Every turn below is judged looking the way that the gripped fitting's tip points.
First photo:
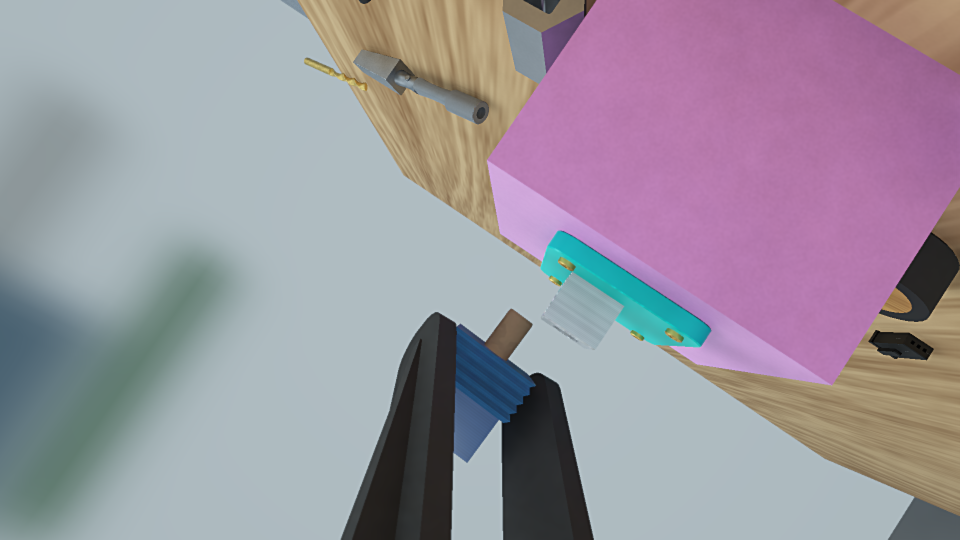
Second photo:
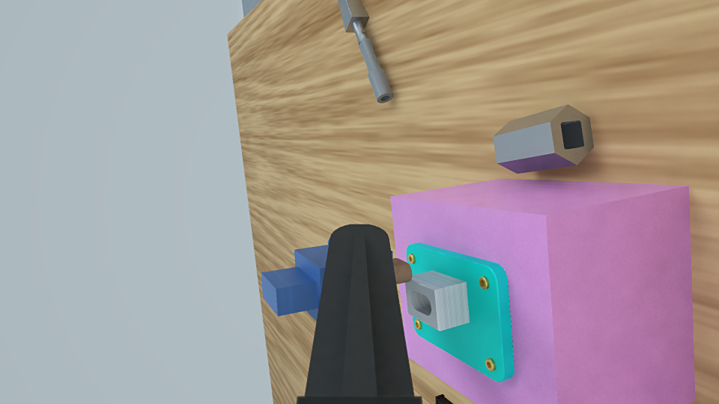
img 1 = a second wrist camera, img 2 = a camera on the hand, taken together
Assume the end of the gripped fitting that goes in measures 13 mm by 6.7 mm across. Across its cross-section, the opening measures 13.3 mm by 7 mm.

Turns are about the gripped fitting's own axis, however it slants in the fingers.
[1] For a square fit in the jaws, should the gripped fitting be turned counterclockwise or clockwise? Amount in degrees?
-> 17° clockwise
